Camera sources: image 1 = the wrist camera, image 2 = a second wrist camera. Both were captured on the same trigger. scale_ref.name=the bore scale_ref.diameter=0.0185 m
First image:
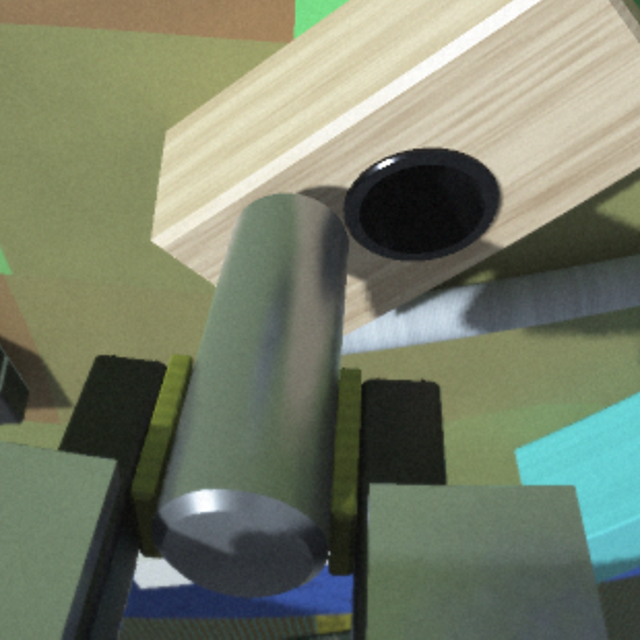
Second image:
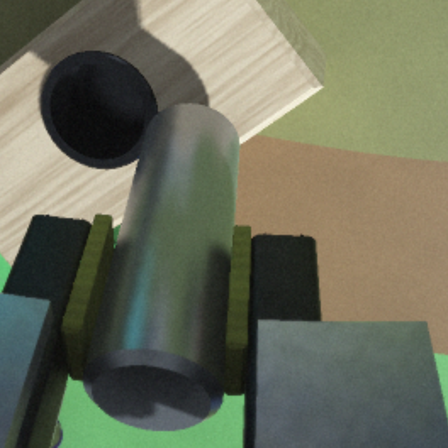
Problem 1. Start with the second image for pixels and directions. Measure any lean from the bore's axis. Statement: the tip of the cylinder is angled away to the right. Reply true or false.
false
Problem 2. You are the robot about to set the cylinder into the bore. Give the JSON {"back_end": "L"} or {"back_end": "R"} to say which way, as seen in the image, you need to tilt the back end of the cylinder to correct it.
{"back_end": "L"}
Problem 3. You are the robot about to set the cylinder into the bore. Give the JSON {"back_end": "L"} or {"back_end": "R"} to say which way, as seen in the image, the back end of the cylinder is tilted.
{"back_end": "R"}
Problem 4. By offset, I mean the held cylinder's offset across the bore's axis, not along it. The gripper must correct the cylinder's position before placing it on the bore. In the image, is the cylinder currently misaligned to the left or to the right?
To the right
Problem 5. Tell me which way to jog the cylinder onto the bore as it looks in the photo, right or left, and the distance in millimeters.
Left, 19.0 millimeters
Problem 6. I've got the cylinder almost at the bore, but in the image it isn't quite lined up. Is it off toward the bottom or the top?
bottom
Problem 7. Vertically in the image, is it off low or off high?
Low
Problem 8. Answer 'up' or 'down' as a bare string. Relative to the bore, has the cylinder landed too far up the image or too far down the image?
down
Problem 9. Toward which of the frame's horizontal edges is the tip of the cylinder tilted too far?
Toward the top edge
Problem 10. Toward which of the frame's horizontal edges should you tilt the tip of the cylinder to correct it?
Toward the bottom edge
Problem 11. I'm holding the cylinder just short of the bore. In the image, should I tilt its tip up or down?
Down
